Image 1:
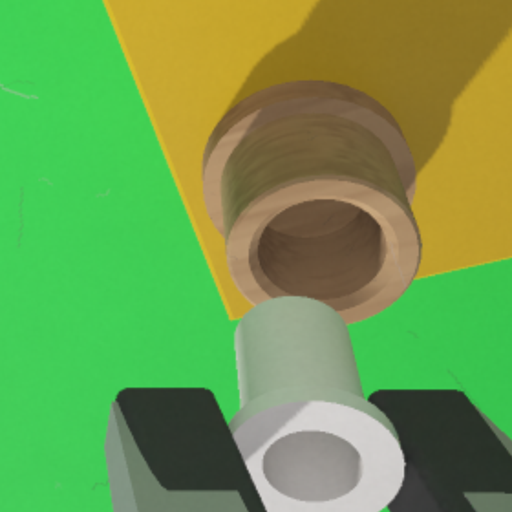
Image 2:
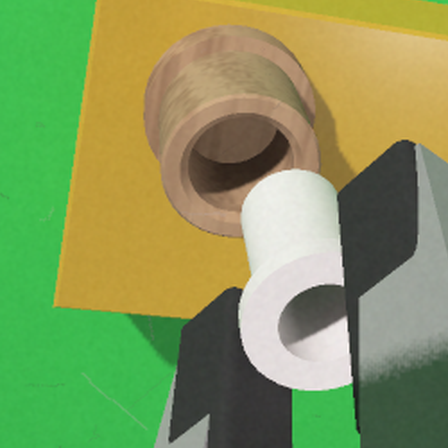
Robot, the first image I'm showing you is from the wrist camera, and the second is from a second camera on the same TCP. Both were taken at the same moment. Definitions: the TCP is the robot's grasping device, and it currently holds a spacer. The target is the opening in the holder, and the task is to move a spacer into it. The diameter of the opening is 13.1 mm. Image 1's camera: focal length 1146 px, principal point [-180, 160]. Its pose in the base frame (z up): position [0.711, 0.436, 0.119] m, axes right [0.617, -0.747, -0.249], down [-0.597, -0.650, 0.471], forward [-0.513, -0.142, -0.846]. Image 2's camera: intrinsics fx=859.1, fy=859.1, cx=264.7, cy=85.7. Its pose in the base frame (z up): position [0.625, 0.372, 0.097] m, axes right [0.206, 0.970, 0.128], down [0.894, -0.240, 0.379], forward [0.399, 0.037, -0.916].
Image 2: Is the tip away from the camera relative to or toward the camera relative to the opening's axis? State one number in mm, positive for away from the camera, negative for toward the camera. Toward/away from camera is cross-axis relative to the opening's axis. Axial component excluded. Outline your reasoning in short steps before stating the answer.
Image 2: tip at [291, 214], opening at [242, 169]
Image 1: tip at [291, 340], opening at [322, 255]
Let g be the gap along the axis, d the offset away from image 2's camera, and s the offset to the right in image 2
s ≈ 4.0 mm
In image 2 it looks 5.6 mm out along the axis: 0.48 g + 0.88 d - 0.04 s = 5.6
In image 1 it looks 7.5 mm out along the axis: 0.55 g - 0.42 d - 0.72 s = 7.5
Solving: g = 16.9 mm, d = -2.6 mm
=> -2.6
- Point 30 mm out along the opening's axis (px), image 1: [364, 443]
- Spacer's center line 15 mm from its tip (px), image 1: [308, 446]
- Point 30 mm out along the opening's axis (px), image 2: [277, 326]
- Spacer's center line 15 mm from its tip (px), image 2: [318, 304]
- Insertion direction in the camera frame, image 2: [-0.13, -0.38, 0.92]
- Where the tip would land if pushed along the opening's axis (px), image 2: [269, 141]
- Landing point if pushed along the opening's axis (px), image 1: [276, 246]
